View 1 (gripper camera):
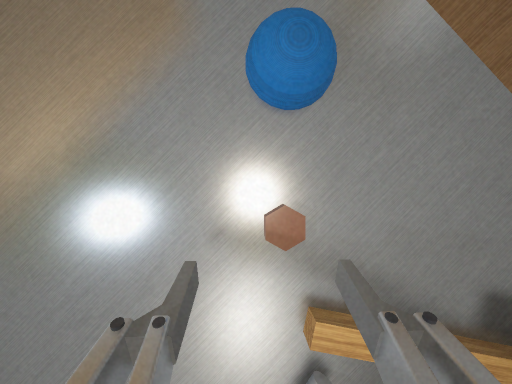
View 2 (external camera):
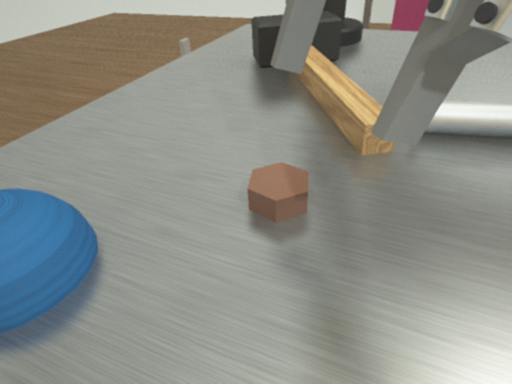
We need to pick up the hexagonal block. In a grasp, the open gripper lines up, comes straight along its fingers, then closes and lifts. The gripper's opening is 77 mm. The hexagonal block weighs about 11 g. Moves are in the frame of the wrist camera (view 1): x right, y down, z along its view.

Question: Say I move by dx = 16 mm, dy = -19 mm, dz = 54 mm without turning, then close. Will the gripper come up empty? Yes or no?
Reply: No

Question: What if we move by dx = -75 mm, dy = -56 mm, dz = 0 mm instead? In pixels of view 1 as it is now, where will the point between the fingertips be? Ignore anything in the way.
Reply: [132, 170]

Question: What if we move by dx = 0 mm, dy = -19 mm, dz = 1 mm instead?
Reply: [267, 237]
